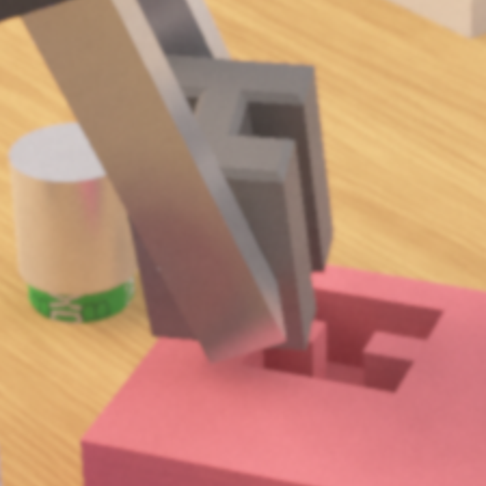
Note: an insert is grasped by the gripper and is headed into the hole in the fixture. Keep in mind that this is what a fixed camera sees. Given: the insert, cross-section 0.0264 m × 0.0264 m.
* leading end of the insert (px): [245, 289]
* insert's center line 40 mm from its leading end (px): [218, 122]
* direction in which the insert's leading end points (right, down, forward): [0.07, 0.69, 0.72]
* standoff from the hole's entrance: 9.4 mm
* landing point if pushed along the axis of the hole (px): [246, 336]

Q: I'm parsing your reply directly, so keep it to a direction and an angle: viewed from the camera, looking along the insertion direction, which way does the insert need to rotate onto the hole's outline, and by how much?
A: clockwise 9°

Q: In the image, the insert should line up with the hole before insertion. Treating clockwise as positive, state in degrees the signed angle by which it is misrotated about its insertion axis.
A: -9°

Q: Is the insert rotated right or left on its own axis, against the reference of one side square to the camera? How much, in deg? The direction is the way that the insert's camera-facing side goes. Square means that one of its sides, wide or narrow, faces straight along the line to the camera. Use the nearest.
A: left, 18°

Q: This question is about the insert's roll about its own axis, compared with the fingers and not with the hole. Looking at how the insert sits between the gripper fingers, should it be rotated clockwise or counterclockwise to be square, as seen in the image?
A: Counterclockwise

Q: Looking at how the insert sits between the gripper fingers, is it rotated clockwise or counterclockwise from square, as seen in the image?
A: Clockwise

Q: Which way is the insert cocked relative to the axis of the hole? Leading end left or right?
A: right

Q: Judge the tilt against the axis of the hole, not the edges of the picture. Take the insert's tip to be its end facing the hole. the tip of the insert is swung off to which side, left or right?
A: right

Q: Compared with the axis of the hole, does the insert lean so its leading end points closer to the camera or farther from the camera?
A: farther

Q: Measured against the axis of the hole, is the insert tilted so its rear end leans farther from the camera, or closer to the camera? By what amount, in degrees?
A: closer, 17°
